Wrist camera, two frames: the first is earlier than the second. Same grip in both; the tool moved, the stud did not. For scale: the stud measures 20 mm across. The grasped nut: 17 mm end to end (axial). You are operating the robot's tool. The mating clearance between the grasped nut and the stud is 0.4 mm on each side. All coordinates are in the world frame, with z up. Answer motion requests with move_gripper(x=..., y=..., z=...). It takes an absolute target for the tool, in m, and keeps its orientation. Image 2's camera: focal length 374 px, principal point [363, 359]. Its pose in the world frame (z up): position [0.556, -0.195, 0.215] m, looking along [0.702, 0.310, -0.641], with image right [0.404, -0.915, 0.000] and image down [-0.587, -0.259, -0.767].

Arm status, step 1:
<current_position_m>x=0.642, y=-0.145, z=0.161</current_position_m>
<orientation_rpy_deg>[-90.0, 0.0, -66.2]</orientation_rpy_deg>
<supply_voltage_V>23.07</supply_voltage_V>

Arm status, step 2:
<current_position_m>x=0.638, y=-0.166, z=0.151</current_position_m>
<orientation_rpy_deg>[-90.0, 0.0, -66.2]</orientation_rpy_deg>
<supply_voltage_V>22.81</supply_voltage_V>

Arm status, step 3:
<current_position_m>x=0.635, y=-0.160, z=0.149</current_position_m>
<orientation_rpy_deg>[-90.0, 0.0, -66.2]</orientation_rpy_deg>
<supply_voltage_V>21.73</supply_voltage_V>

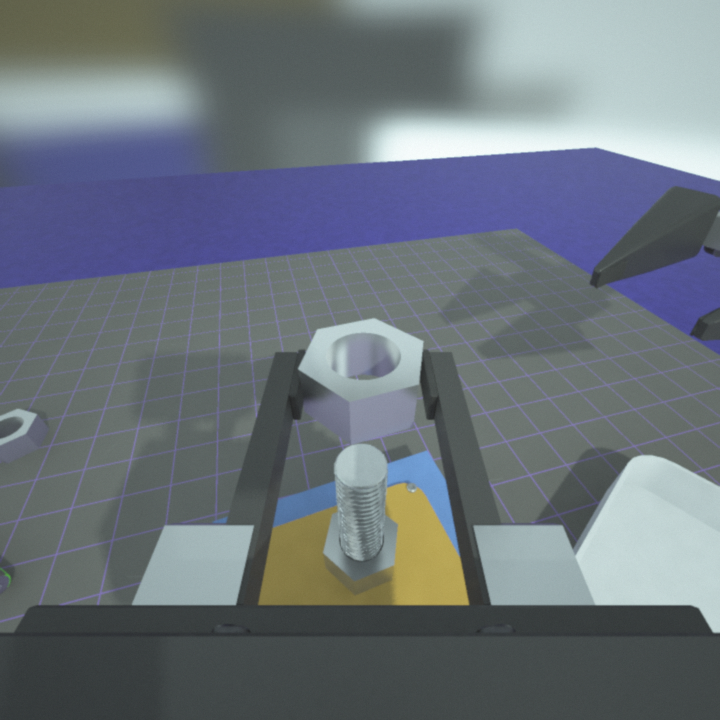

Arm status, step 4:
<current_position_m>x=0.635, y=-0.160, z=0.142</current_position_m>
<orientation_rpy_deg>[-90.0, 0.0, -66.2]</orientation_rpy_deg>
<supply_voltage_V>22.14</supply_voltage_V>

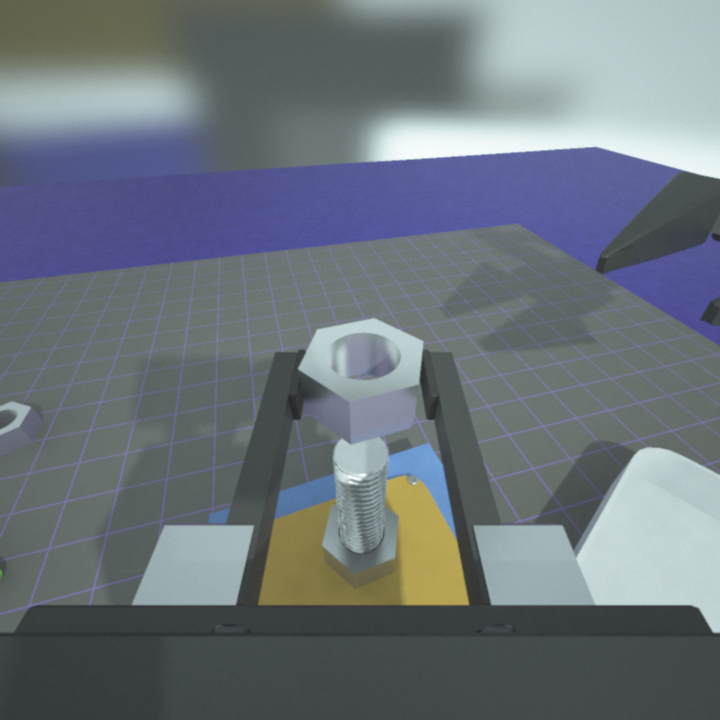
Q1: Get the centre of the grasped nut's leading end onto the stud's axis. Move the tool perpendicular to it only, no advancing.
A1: move_gripper(x=0.634, y=-0.160, z=0.142)
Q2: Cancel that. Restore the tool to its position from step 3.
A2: move_gripper(x=0.635, y=-0.160, z=0.149)
